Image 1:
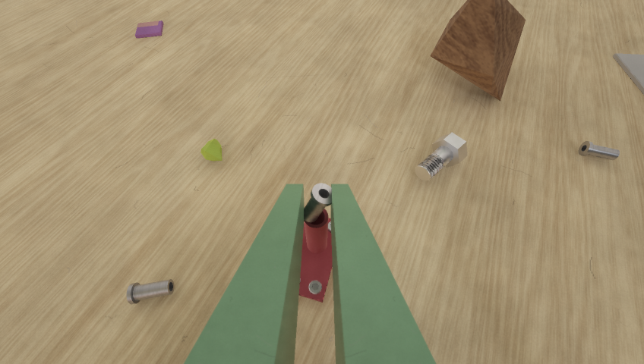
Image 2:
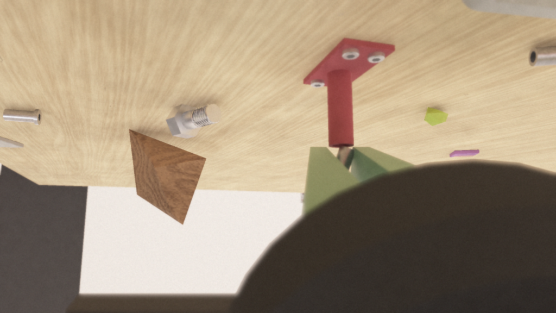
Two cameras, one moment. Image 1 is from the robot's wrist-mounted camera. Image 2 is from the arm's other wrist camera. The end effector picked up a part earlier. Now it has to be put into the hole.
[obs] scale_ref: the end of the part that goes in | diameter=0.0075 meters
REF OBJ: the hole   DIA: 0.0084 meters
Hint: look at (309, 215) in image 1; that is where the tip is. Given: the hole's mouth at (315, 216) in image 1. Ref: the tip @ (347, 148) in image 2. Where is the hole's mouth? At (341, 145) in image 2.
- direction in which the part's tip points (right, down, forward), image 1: [-0.34, 0.56, 0.75]
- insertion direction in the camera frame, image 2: [0.00, -0.99, 0.16]
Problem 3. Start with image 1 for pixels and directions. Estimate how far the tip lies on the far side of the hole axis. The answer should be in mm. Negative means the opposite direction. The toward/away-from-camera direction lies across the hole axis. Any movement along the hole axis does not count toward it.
0.3
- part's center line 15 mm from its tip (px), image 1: (320, 198)
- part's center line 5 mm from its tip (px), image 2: (344, 159)
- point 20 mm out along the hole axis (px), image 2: (342, 189)
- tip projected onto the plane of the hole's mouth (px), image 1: (309, 216)
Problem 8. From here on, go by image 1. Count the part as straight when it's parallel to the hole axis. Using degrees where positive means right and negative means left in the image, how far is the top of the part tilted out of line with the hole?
20°
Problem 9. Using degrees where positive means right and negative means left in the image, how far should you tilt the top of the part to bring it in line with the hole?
-20°
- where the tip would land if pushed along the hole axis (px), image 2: (347, 145)
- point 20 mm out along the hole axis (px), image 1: (315, 194)
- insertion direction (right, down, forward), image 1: [0.00, 0.55, 0.84]
